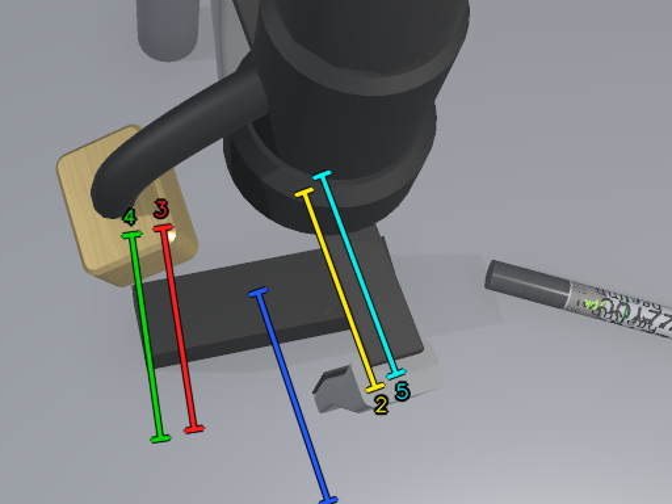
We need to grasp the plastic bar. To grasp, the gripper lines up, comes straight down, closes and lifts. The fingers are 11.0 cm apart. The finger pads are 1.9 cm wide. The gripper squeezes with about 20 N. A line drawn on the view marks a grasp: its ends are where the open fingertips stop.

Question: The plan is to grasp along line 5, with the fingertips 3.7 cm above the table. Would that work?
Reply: No.
